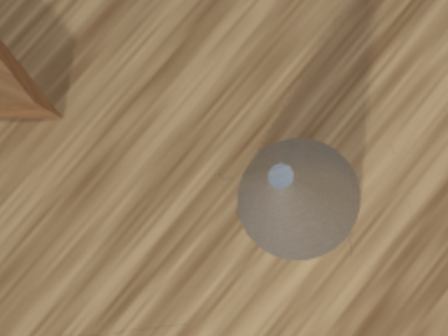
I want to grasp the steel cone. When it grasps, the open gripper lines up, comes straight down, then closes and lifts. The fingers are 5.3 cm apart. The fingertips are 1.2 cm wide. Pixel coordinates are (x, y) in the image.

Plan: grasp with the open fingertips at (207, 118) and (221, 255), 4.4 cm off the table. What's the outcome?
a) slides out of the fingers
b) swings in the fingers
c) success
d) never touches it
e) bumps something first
d
